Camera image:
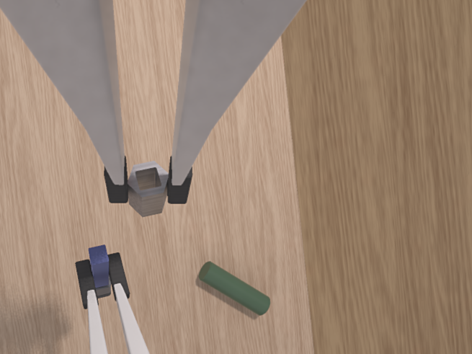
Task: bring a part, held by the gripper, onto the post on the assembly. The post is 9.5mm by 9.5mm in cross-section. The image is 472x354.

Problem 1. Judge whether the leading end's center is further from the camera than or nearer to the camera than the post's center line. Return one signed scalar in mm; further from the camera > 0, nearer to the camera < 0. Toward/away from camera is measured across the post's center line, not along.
+21.1
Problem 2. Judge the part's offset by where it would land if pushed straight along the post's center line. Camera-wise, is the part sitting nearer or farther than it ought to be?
farther
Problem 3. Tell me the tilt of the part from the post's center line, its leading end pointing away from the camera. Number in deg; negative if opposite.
-1
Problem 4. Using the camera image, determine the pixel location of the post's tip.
(98, 254)
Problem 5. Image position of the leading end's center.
(148, 200)
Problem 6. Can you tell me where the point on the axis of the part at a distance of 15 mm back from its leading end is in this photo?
(148, 186)
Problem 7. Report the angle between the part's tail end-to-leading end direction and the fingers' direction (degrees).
0
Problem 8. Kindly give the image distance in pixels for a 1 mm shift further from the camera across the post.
1.9
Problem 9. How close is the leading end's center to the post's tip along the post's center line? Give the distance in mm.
29.1 mm
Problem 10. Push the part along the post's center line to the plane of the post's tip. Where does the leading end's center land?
(143, 221)
